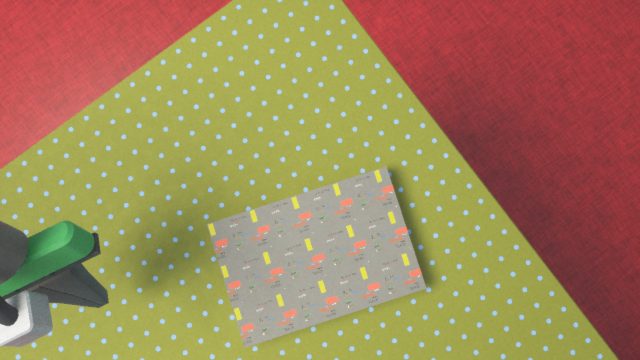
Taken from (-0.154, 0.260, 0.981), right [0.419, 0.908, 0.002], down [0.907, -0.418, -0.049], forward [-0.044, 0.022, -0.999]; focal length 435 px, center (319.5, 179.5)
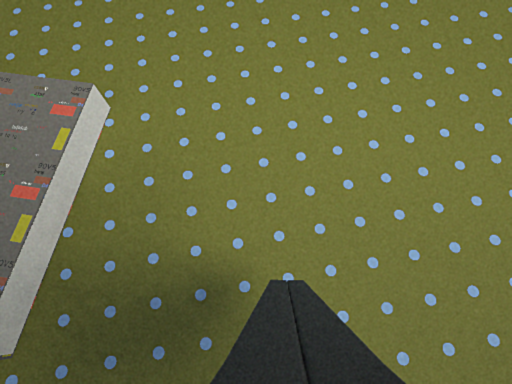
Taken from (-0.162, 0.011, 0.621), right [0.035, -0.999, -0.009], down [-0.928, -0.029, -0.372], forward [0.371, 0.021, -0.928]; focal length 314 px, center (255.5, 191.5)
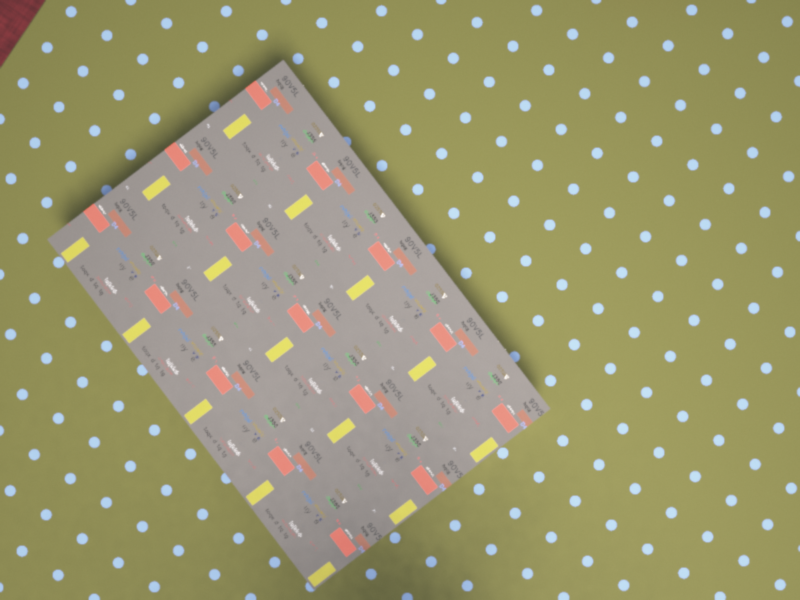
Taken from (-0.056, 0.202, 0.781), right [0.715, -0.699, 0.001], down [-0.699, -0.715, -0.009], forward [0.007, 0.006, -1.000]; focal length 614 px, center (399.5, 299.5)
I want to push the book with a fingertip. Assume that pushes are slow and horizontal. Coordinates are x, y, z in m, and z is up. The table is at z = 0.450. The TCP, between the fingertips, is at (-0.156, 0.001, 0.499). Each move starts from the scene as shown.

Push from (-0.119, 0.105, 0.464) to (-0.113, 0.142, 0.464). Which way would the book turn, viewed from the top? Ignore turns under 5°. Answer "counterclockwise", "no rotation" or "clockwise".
no rotation

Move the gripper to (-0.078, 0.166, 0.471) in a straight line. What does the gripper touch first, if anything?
The book

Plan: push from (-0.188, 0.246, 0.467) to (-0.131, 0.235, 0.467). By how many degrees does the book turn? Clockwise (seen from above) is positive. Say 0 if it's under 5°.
0

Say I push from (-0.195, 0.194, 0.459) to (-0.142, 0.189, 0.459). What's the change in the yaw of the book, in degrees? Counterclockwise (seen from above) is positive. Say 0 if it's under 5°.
13

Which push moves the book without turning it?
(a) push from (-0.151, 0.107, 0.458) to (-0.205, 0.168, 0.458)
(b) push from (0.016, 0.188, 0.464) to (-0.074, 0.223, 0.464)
(b)

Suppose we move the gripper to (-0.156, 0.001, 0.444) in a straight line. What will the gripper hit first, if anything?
The table

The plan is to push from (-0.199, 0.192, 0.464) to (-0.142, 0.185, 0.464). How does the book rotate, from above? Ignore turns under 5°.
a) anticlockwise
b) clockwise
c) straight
a

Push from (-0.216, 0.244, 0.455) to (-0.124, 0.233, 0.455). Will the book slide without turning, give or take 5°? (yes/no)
yes

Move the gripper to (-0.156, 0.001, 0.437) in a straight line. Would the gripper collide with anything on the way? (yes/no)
yes
